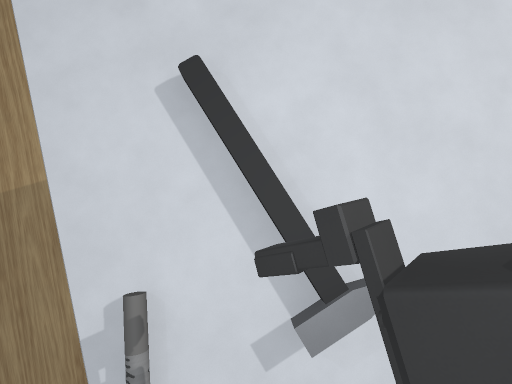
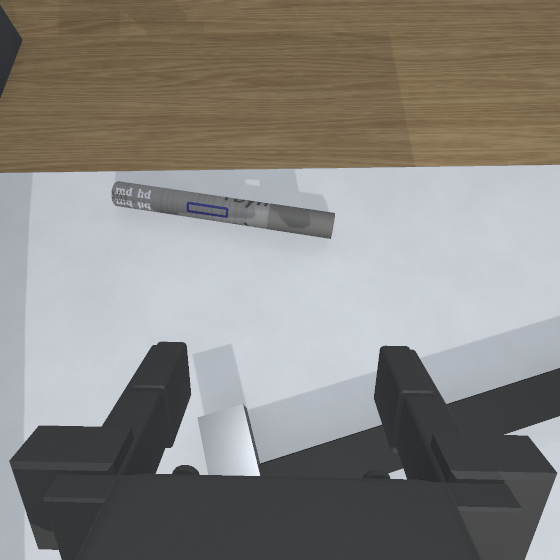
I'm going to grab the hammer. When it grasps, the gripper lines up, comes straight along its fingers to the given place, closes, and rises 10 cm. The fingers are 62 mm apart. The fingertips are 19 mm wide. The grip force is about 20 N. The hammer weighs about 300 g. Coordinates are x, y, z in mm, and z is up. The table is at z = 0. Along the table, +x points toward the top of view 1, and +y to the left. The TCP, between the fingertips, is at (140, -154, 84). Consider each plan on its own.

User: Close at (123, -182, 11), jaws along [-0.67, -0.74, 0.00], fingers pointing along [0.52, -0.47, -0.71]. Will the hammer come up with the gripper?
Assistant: Yes.

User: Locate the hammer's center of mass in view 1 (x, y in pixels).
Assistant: (328, 290)

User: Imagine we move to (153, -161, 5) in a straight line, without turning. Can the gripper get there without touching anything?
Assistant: No.

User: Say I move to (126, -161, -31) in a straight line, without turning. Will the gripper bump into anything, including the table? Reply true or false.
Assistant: true
